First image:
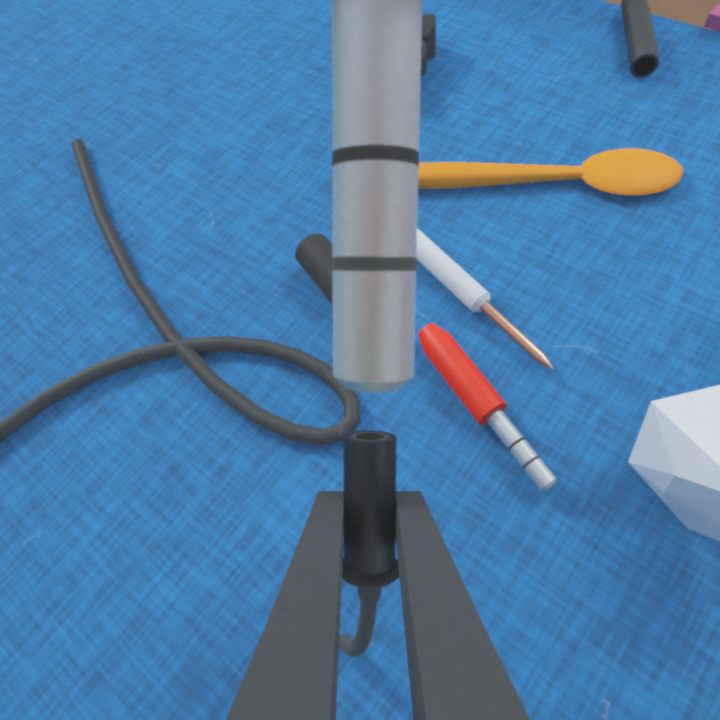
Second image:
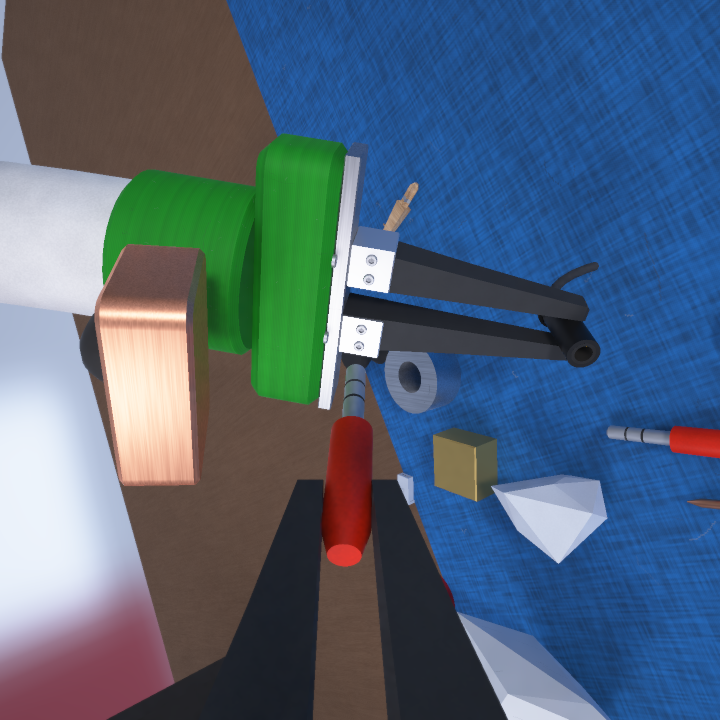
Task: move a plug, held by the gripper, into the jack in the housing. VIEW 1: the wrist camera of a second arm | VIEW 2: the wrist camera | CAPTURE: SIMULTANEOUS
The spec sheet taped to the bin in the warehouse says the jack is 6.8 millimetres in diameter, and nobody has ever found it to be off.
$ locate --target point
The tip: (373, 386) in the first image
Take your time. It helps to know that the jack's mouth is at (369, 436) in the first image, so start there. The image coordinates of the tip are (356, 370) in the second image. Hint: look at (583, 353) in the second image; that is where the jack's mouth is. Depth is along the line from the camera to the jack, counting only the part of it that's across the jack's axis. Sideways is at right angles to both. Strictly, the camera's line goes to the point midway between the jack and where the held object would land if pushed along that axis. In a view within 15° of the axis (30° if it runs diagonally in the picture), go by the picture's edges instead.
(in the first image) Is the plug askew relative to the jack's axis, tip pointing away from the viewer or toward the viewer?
away
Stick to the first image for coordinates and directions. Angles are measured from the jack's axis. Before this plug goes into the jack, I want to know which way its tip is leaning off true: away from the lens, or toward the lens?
Away from the lens
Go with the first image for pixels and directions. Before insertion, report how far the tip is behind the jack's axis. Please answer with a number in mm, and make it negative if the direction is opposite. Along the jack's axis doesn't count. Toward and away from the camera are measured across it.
-86.9
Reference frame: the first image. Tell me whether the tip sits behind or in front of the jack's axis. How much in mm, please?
86.9 mm in front
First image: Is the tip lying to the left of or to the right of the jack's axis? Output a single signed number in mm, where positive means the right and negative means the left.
0.4
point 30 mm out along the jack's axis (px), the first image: (370, 309)
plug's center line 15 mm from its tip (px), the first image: (375, 188)
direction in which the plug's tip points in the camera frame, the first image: [-0.01, 0.99, 0.17]
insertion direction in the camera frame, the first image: [0.00, 0.99, 0.11]
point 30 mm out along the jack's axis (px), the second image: (615, 403)
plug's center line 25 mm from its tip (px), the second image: (352, 420)
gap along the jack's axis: 26.1 mm
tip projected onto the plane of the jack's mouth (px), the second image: (354, 329)
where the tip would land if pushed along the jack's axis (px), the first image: (372, 693)
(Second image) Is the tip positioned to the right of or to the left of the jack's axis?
left
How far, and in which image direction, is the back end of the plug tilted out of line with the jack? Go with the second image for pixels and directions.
3° to the left
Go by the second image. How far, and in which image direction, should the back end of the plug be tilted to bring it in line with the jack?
3° to the right
